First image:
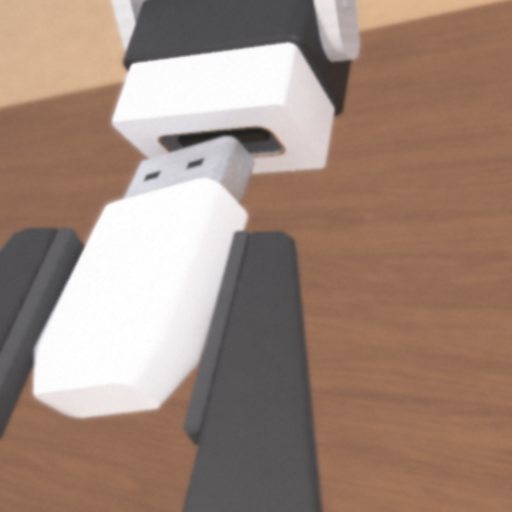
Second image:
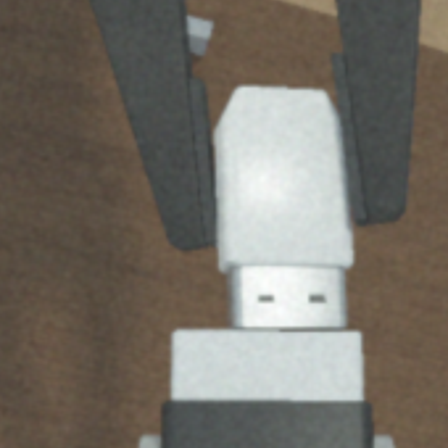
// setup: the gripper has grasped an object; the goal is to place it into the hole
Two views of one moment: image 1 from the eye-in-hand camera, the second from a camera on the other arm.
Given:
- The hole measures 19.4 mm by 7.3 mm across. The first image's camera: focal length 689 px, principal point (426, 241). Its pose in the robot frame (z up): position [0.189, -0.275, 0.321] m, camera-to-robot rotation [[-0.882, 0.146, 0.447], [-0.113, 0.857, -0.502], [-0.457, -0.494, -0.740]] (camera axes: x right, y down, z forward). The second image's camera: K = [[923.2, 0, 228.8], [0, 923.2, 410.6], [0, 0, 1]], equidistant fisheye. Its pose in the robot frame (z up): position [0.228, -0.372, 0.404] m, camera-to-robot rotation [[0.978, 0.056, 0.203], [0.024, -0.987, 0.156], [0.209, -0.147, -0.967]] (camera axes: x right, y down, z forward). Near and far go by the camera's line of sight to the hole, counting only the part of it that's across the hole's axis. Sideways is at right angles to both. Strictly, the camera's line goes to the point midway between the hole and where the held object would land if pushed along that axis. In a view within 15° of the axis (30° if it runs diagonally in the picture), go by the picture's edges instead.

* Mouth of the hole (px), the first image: (221, 145)
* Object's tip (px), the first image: (197, 163)
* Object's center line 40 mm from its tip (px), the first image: (98, 396)
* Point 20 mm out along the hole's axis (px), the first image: (192, 259)
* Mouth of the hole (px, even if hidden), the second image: (266, 347)
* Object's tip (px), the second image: (287, 330)
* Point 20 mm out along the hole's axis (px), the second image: (265, 235)
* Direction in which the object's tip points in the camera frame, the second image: [0.03, 1.00, -0.03]
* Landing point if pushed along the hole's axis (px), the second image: (287, 348)
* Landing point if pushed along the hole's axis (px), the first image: (201, 147)
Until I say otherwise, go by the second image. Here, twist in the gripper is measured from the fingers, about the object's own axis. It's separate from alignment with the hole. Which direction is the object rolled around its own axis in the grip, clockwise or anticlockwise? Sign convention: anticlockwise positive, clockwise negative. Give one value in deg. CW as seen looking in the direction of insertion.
24
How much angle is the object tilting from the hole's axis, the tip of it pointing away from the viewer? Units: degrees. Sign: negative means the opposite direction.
12
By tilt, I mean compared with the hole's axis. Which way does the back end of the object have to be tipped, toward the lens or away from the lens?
Away from the lens
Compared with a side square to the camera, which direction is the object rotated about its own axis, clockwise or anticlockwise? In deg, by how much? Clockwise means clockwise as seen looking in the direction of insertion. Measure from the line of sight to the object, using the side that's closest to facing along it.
Anticlockwise, 13°
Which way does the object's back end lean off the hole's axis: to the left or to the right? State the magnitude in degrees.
Left, 1°
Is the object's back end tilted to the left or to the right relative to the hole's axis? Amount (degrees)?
Left, 1°
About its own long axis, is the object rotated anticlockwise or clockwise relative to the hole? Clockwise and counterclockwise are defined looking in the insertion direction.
Anticlockwise
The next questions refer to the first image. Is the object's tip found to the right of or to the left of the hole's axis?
Left
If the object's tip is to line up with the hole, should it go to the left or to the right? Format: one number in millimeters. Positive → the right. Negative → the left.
2.8
